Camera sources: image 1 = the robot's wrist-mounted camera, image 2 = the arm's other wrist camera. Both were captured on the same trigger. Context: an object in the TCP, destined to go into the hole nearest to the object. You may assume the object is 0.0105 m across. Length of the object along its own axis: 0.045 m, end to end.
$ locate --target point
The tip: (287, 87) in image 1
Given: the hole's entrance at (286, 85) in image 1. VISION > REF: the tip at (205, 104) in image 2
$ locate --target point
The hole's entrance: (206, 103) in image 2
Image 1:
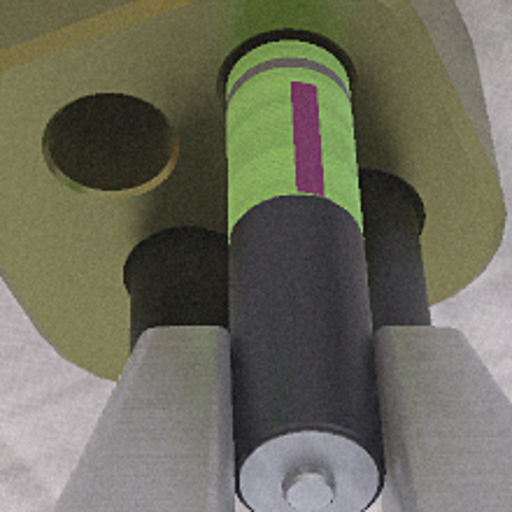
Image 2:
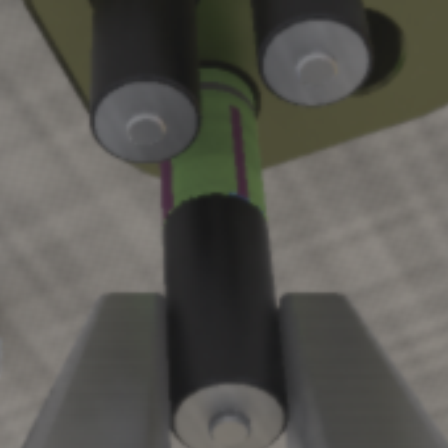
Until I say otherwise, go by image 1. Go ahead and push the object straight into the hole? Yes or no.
Yes. It's lined up and straight, so push it straight in.
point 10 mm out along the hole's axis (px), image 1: (291, 160)
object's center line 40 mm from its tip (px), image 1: (306, 436)
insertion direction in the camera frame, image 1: [0.00, -0.56, 0.83]
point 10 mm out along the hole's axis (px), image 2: (209, 162)
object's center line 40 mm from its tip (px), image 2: (226, 385)
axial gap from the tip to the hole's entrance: 0.02 cm
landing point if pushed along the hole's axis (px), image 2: (205, 103)
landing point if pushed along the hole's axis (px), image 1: (287, 85)

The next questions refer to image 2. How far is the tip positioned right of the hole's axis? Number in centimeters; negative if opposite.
0.00

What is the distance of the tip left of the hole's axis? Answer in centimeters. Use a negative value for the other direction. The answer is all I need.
0.00
